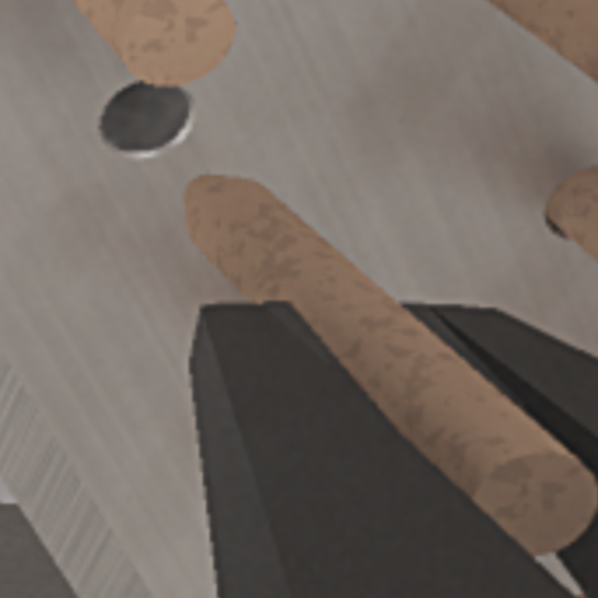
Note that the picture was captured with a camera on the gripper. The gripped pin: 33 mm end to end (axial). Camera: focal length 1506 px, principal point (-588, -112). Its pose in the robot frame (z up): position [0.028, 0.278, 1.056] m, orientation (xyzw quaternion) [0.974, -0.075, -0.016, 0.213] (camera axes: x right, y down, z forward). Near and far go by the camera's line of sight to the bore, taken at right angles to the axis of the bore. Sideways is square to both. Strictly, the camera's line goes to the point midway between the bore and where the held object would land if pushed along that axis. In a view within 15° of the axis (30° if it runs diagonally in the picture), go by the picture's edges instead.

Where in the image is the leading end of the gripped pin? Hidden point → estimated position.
(205, 193)
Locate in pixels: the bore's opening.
(147, 118)
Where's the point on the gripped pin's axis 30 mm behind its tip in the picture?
(493, 467)
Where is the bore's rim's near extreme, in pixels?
(124, 90)
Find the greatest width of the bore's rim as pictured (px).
92 px
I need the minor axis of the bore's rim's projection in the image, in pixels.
69 px
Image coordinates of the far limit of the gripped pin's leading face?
(218, 208)
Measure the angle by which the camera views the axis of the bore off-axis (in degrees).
41°
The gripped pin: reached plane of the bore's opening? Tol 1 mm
No
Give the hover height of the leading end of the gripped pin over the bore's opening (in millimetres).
9.5 mm
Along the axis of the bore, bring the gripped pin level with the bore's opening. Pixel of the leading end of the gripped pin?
(145, 117)
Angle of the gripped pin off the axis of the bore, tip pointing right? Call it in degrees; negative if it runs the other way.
-5
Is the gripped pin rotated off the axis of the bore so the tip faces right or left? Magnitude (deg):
Left, 5°
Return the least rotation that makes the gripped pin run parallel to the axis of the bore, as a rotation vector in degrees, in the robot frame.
[10, 0, 0]
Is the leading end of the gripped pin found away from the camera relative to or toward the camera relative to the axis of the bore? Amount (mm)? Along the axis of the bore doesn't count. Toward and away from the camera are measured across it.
Toward, 0.2 mm
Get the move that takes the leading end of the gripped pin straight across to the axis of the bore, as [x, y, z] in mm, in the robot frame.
[0.2, -0.2, 0.0]
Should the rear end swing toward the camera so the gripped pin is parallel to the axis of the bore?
No
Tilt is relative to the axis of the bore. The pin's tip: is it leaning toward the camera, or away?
away
